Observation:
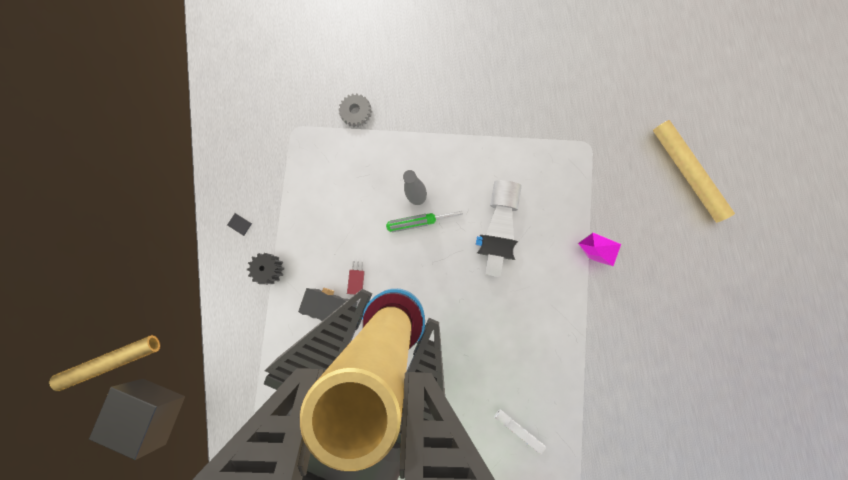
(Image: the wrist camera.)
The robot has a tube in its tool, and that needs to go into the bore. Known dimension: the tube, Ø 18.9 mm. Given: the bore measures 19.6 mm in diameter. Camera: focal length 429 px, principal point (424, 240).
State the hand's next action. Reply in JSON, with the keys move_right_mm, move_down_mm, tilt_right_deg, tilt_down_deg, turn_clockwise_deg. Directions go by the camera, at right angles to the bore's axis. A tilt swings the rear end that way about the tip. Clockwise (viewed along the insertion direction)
{"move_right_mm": 0.2, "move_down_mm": -0.1, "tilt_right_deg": 0, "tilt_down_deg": -1, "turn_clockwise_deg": 0}
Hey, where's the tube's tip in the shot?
(390, 327)
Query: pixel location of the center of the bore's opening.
(392, 324)
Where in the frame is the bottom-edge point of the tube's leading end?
(390, 348)
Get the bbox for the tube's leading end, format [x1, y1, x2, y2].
[370, 307, 410, 348]
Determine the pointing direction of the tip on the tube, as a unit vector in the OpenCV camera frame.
[-0.01, 0.06, 1.00]
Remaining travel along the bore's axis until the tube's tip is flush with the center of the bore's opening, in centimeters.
Hard to tell when looking along the axis: roughly 0.90 to 3.20 cm. A side view would settle it.
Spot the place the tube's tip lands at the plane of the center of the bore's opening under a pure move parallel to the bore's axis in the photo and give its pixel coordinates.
(392, 324)
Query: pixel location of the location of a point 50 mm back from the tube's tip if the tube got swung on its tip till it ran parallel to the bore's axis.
(381, 346)
